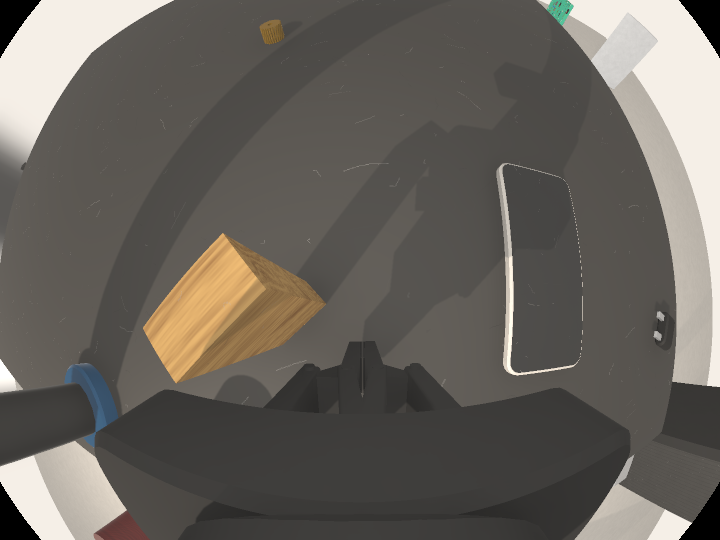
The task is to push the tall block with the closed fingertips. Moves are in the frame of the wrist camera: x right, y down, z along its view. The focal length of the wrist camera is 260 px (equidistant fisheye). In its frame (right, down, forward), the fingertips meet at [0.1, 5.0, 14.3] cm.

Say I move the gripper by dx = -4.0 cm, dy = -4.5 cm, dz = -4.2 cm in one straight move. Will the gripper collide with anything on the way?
Yes.

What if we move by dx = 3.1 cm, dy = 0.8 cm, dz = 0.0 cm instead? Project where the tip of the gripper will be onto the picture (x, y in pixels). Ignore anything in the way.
[415, 368]

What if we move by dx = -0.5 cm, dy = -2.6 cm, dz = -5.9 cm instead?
[347, 342]
